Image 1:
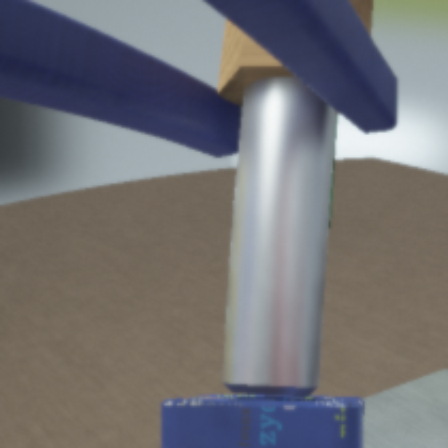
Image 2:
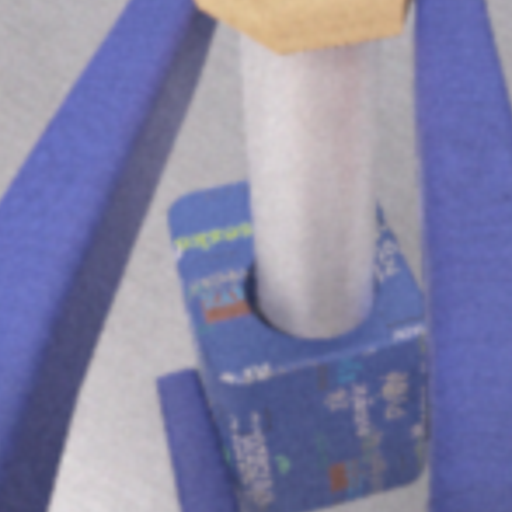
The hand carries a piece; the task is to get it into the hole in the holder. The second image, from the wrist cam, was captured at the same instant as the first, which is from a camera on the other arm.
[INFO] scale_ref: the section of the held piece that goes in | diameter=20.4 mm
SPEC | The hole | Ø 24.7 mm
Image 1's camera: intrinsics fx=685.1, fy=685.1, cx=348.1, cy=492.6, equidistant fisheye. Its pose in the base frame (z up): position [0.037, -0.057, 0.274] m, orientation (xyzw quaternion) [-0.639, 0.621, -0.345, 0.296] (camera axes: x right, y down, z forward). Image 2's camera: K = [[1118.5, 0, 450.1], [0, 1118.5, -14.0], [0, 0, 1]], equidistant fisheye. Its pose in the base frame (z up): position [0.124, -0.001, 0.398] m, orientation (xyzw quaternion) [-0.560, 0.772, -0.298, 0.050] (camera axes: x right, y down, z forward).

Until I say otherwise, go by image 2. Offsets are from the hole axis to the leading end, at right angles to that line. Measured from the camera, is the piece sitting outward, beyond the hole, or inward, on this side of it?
Inward
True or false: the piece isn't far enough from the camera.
True
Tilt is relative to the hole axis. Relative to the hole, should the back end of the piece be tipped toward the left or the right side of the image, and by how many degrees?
Toward the left side, 2 degrees
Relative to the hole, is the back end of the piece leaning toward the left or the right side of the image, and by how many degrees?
Toward the right side, 2 degrees
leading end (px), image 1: x=270, y=394
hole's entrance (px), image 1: x=274, y=398
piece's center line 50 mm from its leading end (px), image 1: x=285, y=164
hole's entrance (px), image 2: x=310, y=284
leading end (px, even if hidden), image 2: x=316, y=300
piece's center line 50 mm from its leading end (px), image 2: x=312, y=82
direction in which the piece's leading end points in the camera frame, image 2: [-0.07, 0.83, 0.55]
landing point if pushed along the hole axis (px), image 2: x=316, y=304
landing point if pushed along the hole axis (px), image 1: x=270, y=399
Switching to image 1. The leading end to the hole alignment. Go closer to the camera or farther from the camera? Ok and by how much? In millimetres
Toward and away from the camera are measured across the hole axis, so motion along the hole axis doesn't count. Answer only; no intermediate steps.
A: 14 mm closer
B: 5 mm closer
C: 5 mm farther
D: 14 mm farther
C
